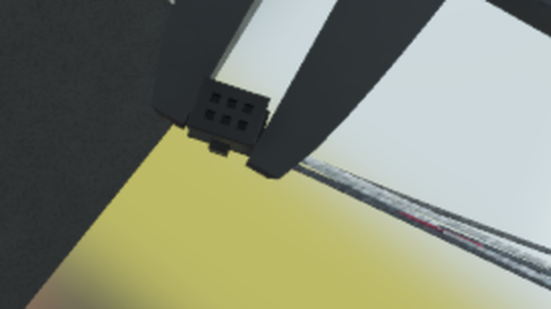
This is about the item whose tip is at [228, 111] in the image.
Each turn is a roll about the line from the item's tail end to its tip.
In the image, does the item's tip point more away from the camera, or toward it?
Toward

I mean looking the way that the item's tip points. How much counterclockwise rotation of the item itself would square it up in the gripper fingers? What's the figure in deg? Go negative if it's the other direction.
11
